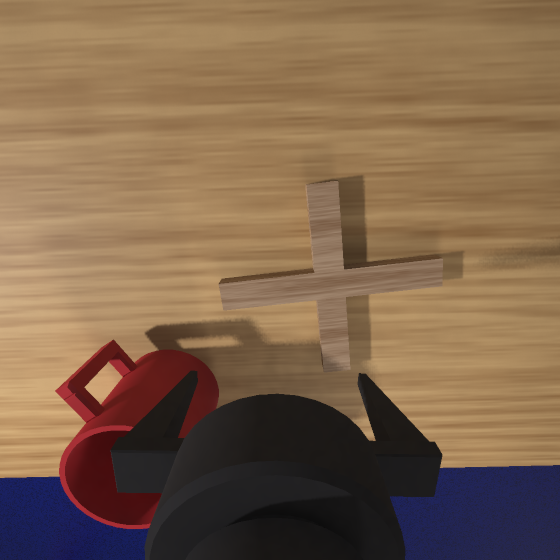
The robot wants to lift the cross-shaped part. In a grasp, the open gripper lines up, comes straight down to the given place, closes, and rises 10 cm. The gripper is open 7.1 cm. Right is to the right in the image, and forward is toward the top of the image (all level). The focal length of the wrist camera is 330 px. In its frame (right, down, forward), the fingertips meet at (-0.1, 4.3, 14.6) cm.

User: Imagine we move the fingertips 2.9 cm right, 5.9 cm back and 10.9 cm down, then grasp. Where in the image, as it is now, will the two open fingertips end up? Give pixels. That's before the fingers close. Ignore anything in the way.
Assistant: (271, 362) and (359, 364)

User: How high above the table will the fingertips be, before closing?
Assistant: 1.0 cm

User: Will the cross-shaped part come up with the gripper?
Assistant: Yes
